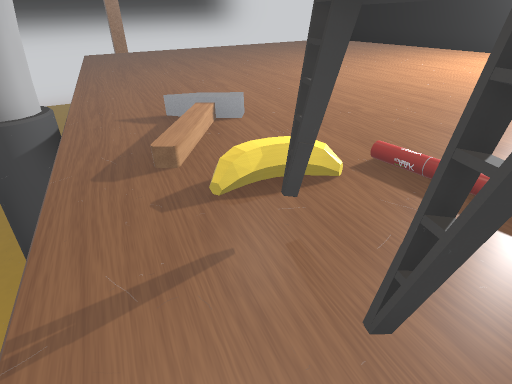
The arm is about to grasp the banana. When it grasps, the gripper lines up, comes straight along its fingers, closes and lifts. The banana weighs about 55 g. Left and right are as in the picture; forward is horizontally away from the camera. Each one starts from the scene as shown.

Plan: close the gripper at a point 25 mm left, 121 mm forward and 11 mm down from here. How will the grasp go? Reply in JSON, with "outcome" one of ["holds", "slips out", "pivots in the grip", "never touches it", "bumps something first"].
{"outcome": "holds"}

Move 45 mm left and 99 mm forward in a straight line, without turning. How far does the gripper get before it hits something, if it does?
About 55 mm

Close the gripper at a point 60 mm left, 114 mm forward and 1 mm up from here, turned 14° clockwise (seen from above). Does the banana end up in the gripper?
No

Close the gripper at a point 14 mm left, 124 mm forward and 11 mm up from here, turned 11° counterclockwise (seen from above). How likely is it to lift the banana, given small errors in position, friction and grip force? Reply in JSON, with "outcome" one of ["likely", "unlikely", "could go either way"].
{"outcome": "unlikely"}

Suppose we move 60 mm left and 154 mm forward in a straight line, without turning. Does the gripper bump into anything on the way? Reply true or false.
true

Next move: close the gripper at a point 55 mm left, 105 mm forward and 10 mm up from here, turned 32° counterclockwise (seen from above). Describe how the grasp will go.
The fingers miss it, and close on air.

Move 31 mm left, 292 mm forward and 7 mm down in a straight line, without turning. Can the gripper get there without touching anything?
No

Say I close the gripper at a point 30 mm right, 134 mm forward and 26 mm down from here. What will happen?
A finger hits the table on the way in.
